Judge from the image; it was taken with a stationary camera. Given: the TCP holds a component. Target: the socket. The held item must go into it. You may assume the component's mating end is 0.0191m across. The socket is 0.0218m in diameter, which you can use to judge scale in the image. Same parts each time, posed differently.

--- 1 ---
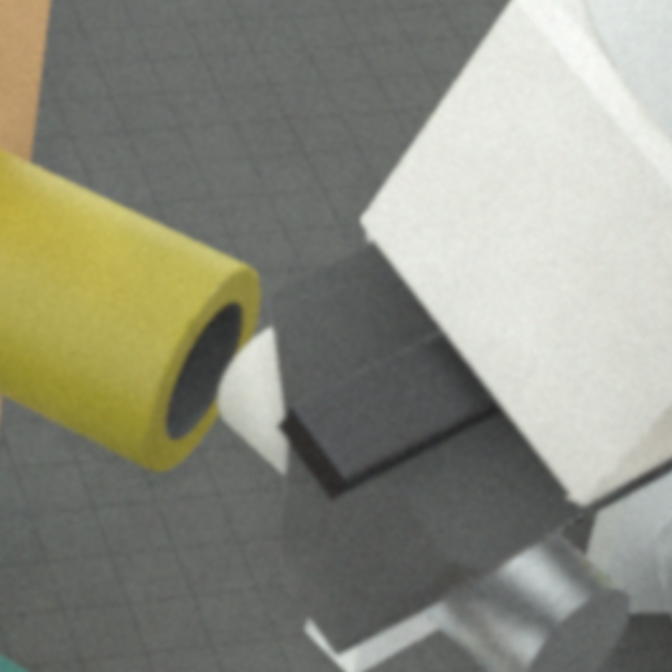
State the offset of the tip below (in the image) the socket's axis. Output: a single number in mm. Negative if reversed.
-4

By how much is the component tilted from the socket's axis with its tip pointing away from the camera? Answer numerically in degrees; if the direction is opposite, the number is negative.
13

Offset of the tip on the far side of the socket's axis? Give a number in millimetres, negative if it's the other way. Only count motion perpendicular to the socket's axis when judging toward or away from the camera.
-4

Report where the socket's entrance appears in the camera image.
[205, 371]

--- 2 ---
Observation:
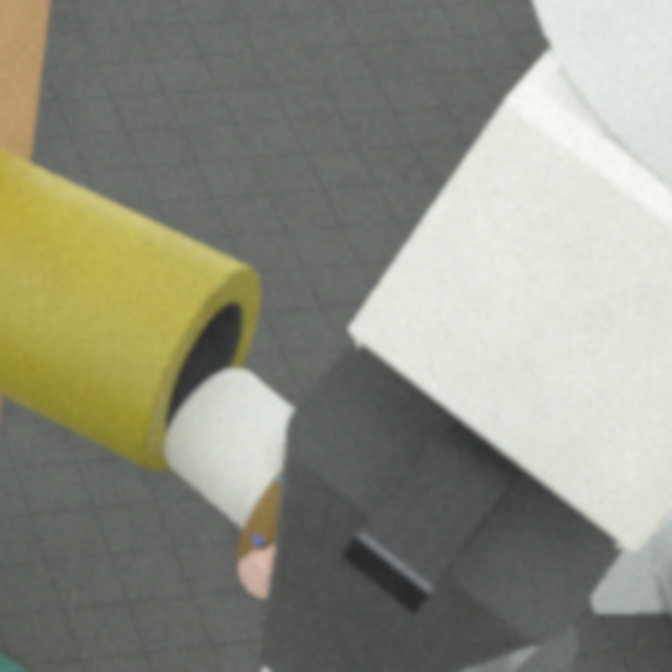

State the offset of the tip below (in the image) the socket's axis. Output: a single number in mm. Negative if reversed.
6

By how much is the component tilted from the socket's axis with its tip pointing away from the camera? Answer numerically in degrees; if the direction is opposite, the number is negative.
8

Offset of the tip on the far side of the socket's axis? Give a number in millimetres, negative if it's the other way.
3

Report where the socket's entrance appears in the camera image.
[205, 371]
